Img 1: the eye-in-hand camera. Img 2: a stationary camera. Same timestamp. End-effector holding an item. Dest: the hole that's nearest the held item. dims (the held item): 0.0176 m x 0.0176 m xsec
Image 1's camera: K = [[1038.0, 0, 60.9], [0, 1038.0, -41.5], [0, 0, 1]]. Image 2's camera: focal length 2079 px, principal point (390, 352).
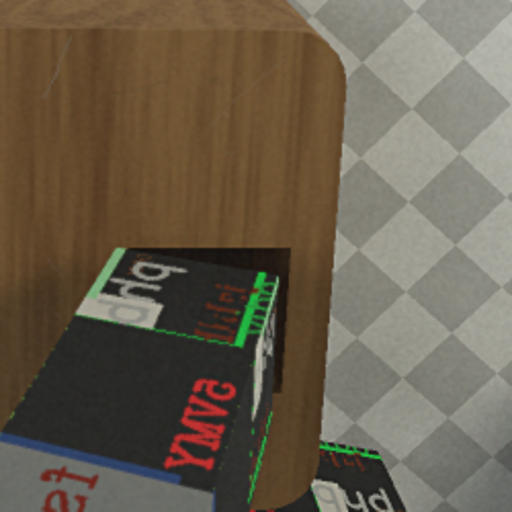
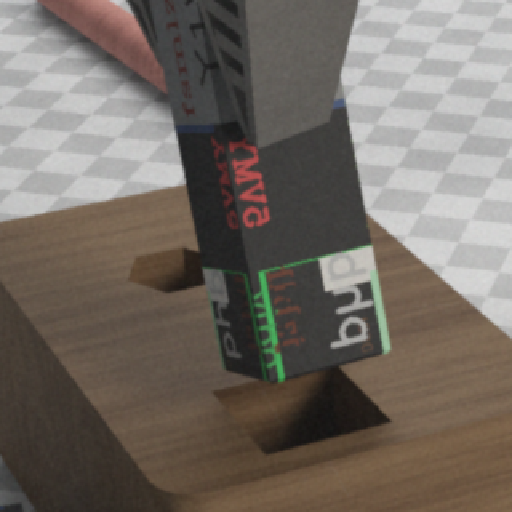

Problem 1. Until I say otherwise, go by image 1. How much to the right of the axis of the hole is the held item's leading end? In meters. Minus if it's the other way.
-0.0016
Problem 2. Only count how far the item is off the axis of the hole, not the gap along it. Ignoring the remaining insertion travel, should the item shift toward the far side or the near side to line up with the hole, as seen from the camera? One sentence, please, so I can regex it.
It should shift toward the far side.
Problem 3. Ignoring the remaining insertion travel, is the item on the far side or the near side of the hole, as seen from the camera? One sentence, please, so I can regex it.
It is on the near side.
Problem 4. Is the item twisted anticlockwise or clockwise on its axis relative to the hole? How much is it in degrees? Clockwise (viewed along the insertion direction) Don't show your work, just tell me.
anticlockwise, 1°
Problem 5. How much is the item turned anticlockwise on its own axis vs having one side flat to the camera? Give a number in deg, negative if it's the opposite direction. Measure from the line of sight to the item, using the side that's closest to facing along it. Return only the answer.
18
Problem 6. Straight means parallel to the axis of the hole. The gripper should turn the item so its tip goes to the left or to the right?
So the tip goes to the left.
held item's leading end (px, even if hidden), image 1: (194, 332)
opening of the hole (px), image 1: (206, 321)
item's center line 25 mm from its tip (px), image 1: (131, 484)
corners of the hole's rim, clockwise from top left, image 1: (128, 247), (290, 247), (281, 393), (123, 393)
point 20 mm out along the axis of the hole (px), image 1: (239, 435)
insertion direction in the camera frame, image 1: [-0.02, -0.21, 0.98]
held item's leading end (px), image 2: (305, 362)
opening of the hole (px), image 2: (300, 406)
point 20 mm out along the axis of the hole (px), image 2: (297, 274)
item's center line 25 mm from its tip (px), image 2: (271, 180)
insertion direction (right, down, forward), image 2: [0.00, 0.87, 0.49]
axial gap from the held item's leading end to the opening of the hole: 0.0052 m
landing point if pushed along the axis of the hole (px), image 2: (306, 395)
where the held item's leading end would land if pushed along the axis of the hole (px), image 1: (187, 306)
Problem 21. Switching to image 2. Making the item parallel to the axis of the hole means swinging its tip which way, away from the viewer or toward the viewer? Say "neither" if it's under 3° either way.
away
